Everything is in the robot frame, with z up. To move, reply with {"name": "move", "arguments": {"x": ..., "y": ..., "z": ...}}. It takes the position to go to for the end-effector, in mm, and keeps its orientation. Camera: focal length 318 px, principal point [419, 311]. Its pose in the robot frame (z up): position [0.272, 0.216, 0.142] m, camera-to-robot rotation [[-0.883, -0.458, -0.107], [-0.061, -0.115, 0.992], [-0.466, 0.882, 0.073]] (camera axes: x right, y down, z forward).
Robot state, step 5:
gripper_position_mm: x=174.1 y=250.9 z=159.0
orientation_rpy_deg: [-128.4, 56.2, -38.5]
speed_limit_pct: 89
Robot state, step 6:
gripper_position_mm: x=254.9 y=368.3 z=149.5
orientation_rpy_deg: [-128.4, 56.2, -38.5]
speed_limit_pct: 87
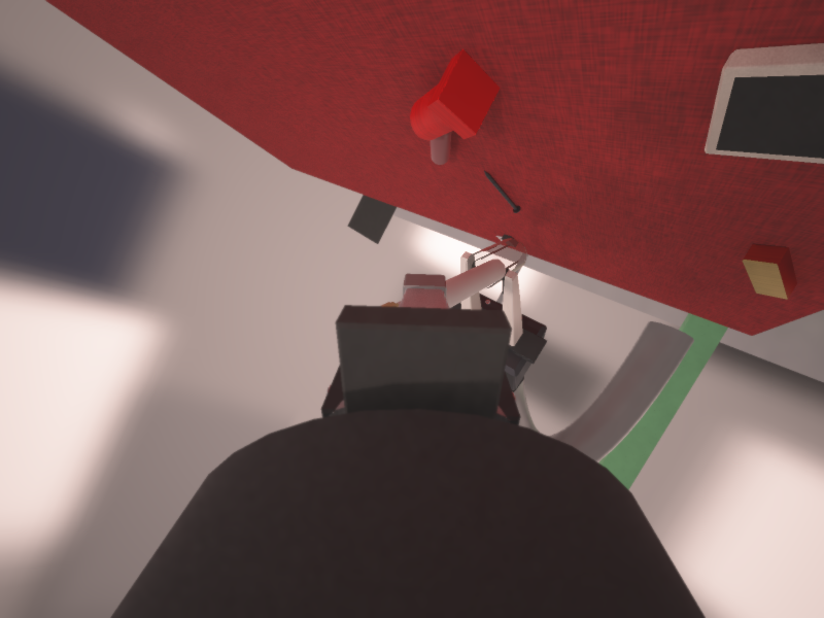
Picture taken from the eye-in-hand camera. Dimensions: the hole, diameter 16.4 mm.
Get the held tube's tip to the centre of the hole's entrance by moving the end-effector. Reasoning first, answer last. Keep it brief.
Now at x=254.9 y=368.3 z=149.5
Move by x=6.2 y=7.5 z=4.1
x: 254.9 + 6.2 = 261.1
y: 368.3 + 7.5 = 375.8
z: 149.5 + 4.1 = 153.6
=> {"name": "move", "arguments": {"x": 261.1, "y": 375.8, "z": 153.6}}

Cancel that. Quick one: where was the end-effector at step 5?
x=174.1 y=250.9 z=159.0

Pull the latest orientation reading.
[-128.4, 56.2, -38.5]
